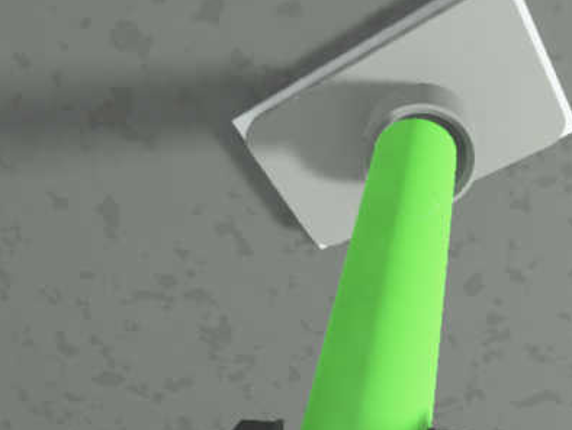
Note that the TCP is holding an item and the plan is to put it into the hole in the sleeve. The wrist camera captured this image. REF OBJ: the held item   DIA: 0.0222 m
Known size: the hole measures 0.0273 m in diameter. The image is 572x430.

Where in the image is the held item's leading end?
(415, 154)
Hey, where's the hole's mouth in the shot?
(419, 160)
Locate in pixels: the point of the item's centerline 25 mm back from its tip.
(404, 211)
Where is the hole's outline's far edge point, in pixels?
(418, 202)
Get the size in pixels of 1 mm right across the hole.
3.5
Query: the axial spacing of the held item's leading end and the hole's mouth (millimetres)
8.6
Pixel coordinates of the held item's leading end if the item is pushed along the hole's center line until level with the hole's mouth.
(415, 142)
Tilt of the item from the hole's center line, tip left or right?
right
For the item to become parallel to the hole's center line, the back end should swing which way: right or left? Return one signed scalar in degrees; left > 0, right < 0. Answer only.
-4.5
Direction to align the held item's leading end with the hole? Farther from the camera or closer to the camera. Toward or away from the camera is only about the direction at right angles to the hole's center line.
farther
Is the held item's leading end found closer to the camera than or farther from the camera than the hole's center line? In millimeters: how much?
5.6 mm closer
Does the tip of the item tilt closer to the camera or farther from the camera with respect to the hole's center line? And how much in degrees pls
10.7 degrees closer
